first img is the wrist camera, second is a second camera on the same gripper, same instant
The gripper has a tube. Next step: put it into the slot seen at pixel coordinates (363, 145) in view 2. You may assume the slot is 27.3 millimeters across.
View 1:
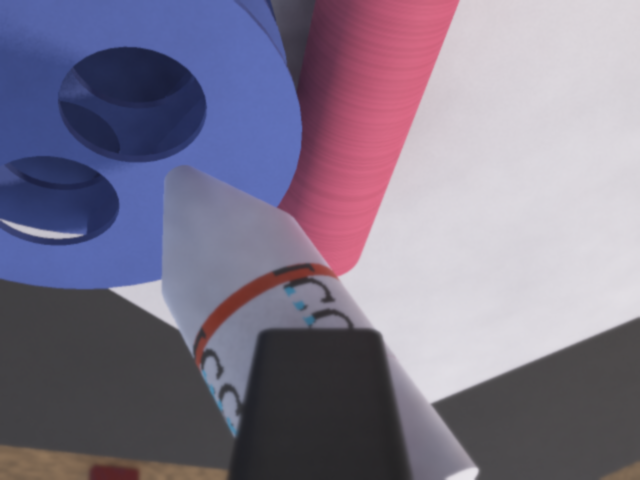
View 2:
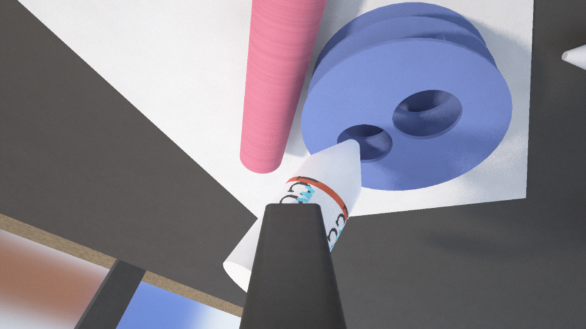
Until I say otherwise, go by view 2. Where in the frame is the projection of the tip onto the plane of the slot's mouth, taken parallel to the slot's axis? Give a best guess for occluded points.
[353, 129]

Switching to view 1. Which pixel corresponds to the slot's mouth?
[134, 109]

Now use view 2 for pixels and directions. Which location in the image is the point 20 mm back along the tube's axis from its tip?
[334, 173]

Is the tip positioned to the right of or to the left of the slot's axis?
left

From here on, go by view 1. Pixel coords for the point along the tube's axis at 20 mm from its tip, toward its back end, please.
[224, 249]

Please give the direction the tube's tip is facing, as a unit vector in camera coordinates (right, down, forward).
[-0.51, -0.68, 0.52]

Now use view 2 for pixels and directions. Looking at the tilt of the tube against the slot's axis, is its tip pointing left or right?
right

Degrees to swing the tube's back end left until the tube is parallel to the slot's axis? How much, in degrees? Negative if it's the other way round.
-19

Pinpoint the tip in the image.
[352, 145]

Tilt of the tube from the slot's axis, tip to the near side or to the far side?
far side

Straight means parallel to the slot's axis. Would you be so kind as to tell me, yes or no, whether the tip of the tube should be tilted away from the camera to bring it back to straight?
No

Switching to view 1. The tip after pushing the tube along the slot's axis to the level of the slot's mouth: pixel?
[177, 142]

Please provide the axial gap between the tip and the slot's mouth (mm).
10.6 mm

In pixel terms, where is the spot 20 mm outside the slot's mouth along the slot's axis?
[135, 181]

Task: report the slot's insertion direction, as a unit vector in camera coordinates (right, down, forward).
[-0.19, -0.75, 0.63]

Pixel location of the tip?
[180, 178]

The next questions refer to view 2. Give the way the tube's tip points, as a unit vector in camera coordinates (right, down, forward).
[0.51, -0.63, 0.58]

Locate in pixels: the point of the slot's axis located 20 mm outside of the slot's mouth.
[362, 176]

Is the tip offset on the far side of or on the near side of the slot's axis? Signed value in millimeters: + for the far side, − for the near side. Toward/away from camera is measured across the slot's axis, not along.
-10.3

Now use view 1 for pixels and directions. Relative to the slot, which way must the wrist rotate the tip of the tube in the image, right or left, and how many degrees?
Right, 20 degrees

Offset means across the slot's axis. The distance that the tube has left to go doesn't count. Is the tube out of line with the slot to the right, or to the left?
right

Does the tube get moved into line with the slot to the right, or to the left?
left

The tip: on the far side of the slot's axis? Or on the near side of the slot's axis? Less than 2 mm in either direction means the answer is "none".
far side

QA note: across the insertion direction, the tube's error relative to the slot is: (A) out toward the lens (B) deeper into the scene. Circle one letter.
B
